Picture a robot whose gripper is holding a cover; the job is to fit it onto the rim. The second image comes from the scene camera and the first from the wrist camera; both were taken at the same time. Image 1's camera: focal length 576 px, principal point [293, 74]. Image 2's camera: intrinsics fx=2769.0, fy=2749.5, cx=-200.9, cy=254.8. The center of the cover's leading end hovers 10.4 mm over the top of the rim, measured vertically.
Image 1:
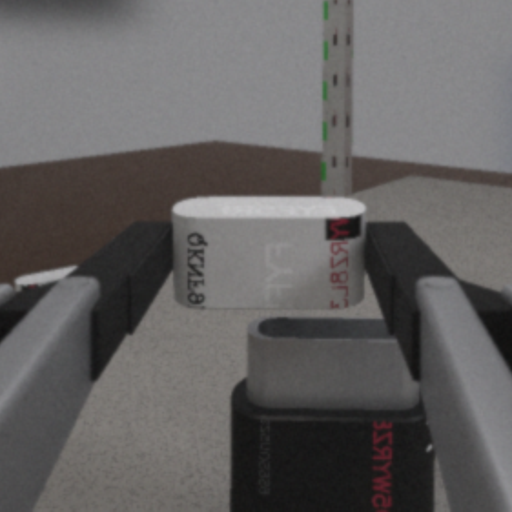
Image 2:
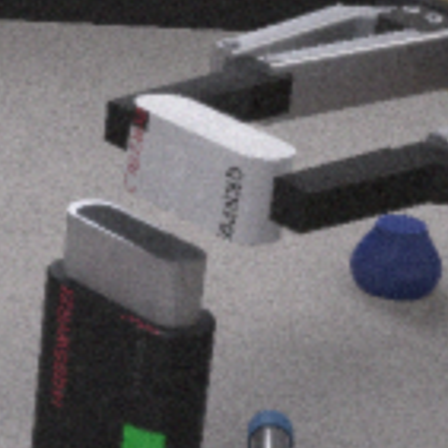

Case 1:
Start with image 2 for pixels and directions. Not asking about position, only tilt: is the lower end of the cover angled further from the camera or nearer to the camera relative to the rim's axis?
Nearer

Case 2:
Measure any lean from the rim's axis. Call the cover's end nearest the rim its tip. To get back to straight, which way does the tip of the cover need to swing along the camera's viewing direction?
Away from the camera

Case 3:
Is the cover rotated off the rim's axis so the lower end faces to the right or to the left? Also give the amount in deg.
3 degrees left

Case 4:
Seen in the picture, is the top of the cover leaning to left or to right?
right

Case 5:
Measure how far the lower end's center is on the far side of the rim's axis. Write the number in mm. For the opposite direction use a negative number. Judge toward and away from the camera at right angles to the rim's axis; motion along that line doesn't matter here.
-8

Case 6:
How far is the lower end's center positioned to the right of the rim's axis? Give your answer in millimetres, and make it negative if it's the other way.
15

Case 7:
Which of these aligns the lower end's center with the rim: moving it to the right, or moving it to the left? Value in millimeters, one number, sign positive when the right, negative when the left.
-15
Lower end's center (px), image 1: [269, 293]
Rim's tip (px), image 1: [333, 328]
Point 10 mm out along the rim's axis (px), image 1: [333, 289]
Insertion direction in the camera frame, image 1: [-0.01, 1.00, 0.00]
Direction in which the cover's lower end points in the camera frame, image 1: [0.00, 1.00, 0.07]
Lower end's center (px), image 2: [199, 210]
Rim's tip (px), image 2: [136, 231]
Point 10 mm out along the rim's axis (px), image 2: [140, 193]
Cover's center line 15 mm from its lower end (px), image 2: [209, 152]
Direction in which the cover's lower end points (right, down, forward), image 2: [-0.10, 0.92, 0.37]
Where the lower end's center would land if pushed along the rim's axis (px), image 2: [195, 250]
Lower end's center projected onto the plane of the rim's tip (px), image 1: [269, 335]
